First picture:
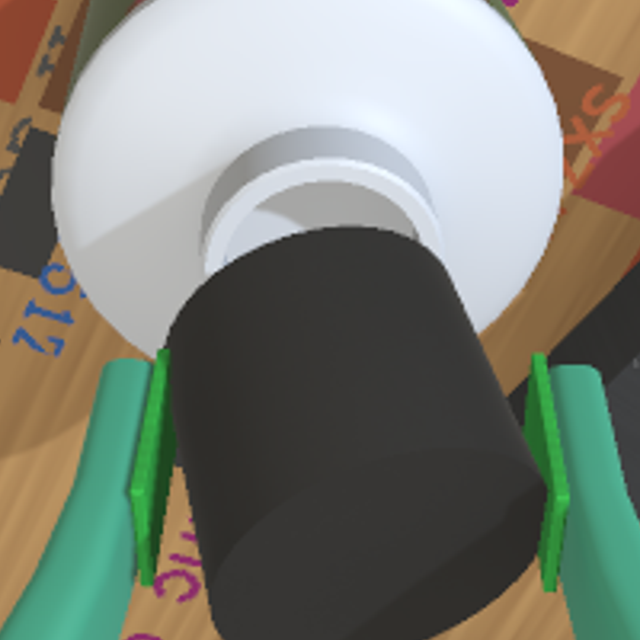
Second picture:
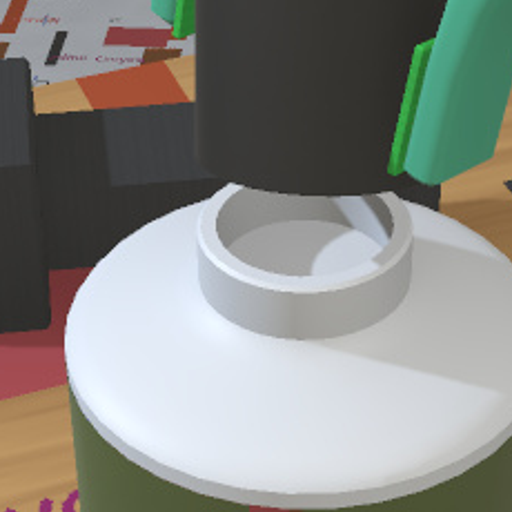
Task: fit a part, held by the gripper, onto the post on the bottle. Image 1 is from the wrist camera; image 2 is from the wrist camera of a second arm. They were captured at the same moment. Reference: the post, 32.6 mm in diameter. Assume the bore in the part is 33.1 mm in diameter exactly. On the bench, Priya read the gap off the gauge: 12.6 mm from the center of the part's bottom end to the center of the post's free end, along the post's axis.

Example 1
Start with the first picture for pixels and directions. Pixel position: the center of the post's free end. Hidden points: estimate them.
(323,269)

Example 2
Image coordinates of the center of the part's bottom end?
(311,335)

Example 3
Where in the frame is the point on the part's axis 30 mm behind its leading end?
(383,556)

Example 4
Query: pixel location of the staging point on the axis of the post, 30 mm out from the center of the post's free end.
(346,425)

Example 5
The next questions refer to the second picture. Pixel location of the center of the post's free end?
(304,222)

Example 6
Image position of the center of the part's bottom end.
(321,156)

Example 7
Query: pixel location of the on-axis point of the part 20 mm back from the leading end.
(325,21)

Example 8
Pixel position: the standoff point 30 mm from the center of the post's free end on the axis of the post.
(304,49)

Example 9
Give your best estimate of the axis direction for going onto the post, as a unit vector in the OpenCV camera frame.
[0.03, 0.79, 0.61]

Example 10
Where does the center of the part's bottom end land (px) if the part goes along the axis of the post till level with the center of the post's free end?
(320,227)

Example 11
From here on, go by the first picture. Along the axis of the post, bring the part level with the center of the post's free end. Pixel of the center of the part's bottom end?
(304,275)

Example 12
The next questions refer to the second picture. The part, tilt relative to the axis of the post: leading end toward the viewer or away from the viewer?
toward

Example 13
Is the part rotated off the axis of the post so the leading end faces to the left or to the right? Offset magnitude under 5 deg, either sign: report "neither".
neither

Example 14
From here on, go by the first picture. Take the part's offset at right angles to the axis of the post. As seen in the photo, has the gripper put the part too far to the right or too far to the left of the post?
It has put it too far to the left.

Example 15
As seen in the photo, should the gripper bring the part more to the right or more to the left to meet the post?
It should bring it more to the right.
